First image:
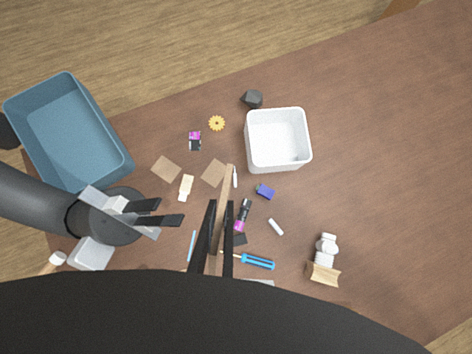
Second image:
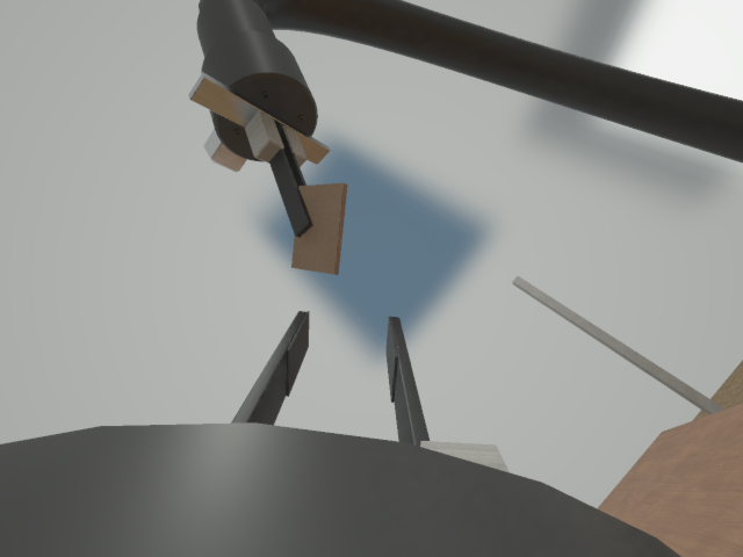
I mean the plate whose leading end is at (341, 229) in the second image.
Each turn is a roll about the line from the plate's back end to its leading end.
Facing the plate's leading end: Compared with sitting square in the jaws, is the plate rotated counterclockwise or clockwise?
counterclockwise
